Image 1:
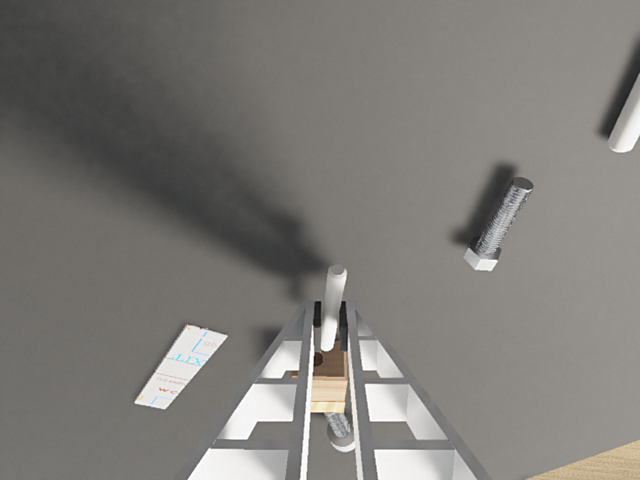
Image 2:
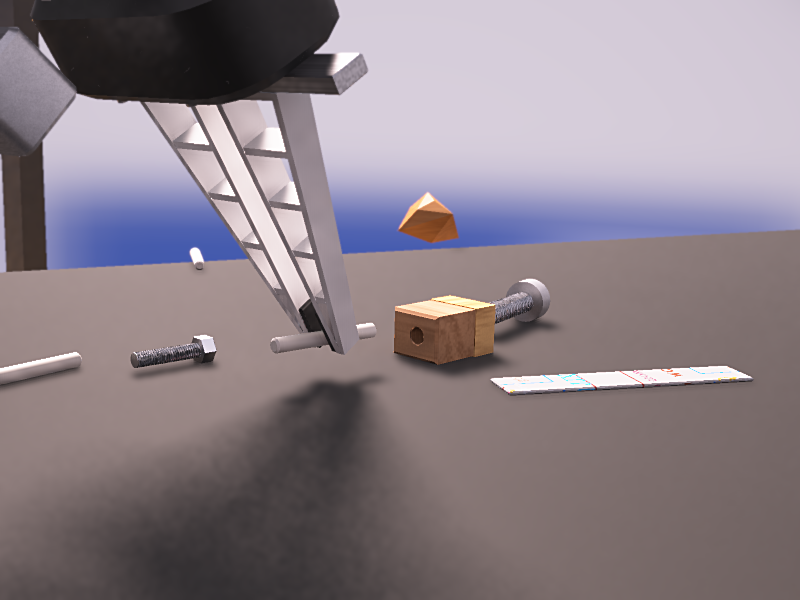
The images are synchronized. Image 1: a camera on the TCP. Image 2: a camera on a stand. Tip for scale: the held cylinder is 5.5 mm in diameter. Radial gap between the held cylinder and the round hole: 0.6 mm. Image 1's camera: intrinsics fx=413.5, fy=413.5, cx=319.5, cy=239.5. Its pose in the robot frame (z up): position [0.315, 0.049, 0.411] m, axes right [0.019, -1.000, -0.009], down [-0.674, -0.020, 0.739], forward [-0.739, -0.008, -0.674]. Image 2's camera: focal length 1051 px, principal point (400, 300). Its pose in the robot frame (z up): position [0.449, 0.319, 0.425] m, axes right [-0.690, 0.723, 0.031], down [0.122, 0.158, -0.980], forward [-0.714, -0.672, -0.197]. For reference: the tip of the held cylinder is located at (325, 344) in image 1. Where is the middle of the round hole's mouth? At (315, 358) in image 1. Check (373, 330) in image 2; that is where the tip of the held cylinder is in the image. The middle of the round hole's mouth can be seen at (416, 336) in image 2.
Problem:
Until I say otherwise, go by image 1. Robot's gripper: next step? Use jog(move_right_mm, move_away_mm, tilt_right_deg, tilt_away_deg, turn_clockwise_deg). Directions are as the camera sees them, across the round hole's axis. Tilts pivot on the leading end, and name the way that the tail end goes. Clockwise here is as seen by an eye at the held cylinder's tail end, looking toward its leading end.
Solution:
jog(-3.9, 4.6, -3, 1, 0)
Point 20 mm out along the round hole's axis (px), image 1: (315, 334)
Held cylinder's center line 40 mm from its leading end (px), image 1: (335, 283)
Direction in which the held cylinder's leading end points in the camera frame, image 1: [-0.06, 0.66, 0.75]
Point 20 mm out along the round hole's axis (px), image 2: (380, 343)
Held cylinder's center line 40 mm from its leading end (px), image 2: (289, 343)
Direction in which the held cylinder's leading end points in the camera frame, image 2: [0.72, -0.10, 0.69]
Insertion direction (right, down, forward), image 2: [0.69, -0.12, 0.71]
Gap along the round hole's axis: 20.6 mm
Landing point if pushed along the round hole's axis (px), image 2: (410, 322)
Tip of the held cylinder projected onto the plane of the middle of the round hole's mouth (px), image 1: (324, 368)
